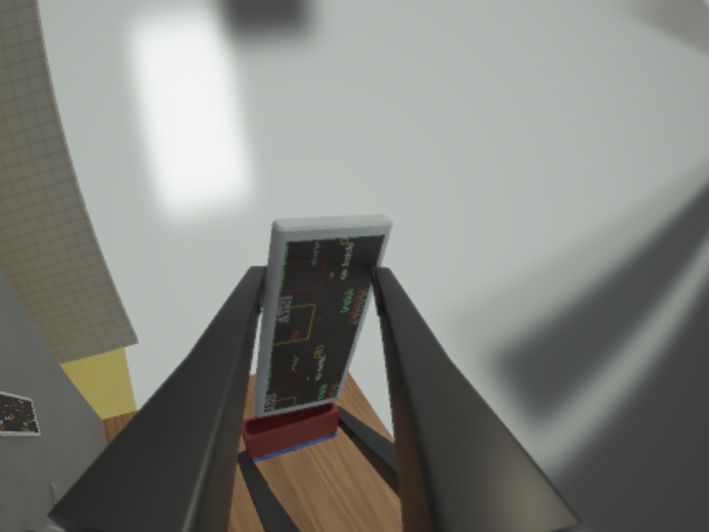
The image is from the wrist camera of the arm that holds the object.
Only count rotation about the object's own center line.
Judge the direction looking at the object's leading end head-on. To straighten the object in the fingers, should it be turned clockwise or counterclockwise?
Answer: Counterclockwise
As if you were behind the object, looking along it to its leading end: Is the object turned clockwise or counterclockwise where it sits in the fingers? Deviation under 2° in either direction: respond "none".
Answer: Counterclockwise
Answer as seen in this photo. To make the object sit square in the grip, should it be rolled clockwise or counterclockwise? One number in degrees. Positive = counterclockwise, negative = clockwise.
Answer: -23
